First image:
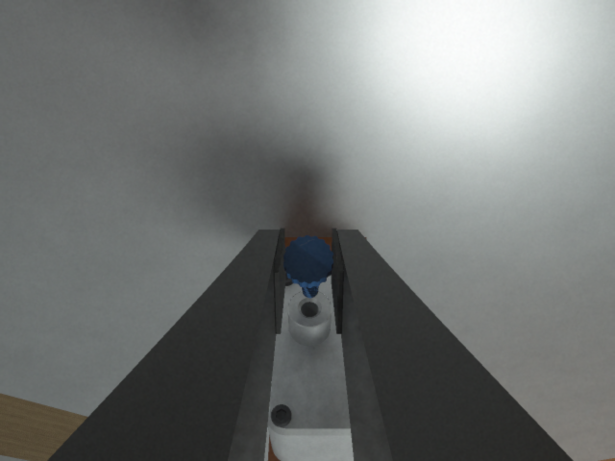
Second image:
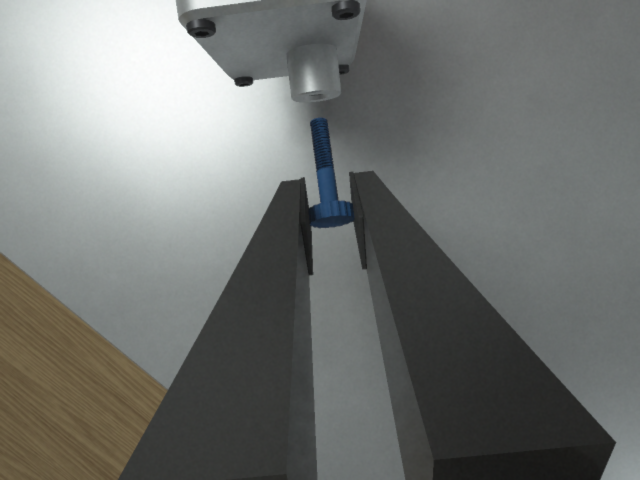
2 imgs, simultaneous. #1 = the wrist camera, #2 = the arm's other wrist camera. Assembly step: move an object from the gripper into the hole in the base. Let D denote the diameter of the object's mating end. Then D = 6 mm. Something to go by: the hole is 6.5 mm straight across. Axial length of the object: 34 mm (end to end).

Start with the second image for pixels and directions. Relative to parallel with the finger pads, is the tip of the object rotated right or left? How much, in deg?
left, 1 degree

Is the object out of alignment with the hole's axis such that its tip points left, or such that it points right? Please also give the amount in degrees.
left, 1 degree

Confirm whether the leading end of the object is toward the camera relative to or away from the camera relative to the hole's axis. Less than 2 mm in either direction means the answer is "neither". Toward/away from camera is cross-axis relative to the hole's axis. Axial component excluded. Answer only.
away

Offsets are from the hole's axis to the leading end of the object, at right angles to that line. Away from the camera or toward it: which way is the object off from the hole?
away

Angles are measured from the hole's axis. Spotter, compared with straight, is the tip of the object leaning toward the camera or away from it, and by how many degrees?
Away from the camera, 19°

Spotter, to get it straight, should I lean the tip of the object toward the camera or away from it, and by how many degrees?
Toward the camera, 19°
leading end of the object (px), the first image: (310, 290)
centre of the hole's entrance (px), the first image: (309, 307)
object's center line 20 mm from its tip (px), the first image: (309, 273)
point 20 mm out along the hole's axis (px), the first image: (309, 275)
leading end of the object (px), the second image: (318, 121)
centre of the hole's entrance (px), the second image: (316, 97)
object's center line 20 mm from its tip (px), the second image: (326, 178)
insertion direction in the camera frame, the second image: [-0.11, -0.99, -0.12]
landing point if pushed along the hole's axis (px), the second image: (316, 98)
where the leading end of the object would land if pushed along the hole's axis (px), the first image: (310, 301)

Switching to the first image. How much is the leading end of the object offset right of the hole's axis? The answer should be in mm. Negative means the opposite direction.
0

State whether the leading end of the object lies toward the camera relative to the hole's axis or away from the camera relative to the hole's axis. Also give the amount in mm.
away, 3 mm

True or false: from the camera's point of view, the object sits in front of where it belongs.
False
